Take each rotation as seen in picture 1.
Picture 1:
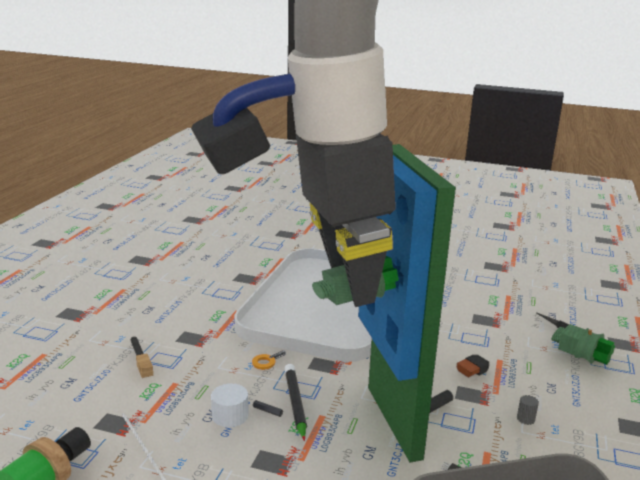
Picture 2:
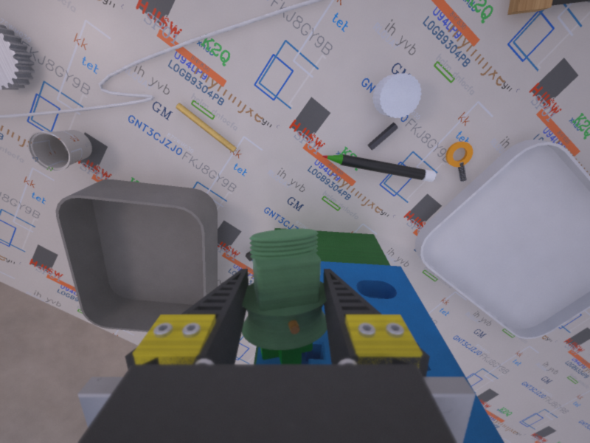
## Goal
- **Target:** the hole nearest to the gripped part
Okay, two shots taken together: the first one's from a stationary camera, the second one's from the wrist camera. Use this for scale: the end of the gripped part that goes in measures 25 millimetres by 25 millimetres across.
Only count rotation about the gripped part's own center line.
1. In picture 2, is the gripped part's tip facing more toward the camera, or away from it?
away
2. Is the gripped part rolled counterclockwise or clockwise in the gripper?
counterclockwise
